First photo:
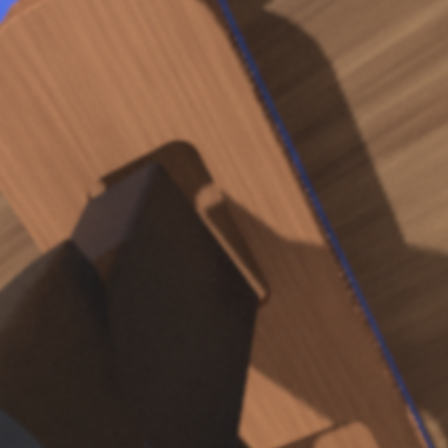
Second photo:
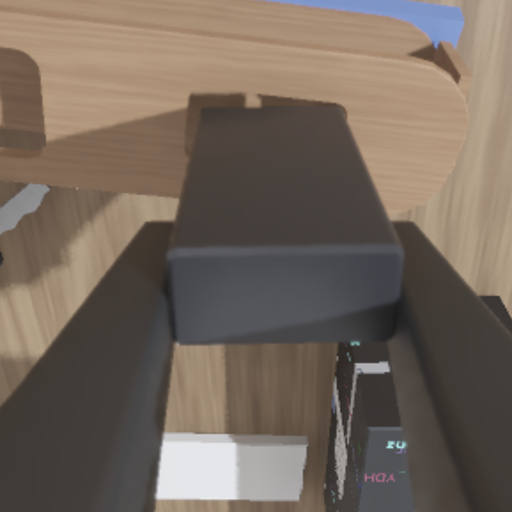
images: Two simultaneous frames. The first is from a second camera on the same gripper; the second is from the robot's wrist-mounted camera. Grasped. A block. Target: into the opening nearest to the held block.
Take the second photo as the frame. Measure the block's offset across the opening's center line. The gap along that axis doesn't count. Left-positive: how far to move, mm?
1.5 mm

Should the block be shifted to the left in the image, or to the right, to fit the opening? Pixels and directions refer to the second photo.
It should be shifted to the left.

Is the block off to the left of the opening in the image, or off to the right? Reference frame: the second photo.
It's off to the right.

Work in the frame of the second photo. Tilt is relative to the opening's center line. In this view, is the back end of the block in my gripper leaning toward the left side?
No

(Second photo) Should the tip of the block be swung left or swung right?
It should be swung right.

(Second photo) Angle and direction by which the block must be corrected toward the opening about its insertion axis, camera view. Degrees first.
8° clockwise

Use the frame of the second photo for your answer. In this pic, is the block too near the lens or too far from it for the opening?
Too near

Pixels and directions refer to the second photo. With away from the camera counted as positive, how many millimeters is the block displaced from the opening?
-0.7 mm

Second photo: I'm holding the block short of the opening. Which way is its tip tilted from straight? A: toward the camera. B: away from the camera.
B

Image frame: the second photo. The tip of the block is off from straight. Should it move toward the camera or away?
toward

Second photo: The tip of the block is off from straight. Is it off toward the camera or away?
away
